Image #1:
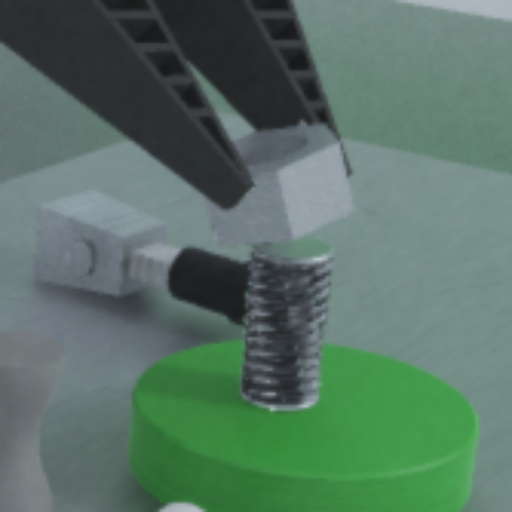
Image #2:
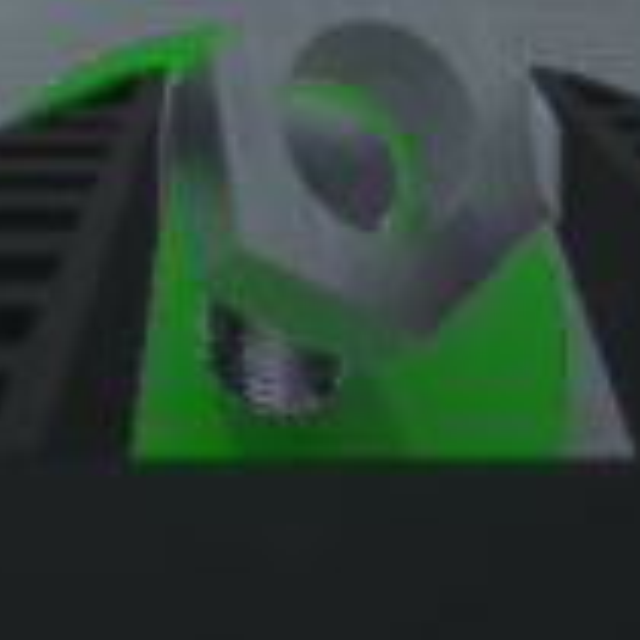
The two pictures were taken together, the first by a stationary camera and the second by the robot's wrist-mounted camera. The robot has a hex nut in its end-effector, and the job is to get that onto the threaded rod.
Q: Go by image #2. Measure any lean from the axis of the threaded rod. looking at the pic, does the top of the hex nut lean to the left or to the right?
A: right

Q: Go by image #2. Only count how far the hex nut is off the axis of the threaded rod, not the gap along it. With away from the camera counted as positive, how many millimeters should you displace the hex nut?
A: 3.8 mm

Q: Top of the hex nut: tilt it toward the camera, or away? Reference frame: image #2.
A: Away
